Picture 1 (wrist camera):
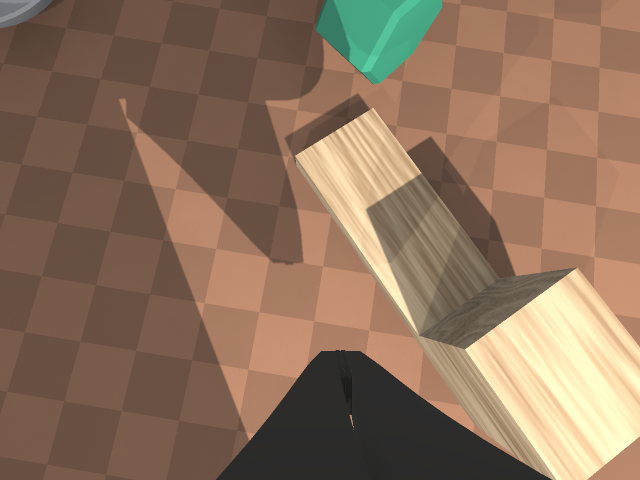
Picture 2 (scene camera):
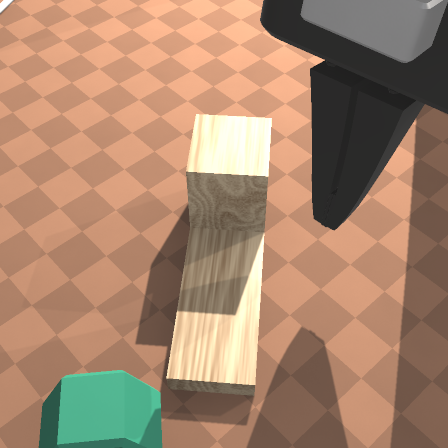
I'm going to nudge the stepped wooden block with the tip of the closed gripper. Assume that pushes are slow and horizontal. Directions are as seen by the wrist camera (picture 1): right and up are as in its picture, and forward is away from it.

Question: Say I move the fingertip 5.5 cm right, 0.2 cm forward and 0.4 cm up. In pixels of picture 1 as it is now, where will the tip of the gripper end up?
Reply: (484, 354)

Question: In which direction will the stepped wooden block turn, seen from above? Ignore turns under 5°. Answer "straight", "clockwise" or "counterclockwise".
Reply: counterclockwise

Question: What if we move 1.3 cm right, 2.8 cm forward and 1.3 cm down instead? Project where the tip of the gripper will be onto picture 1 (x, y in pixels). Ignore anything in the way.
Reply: (364, 373)

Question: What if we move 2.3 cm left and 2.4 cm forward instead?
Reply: (284, 347)
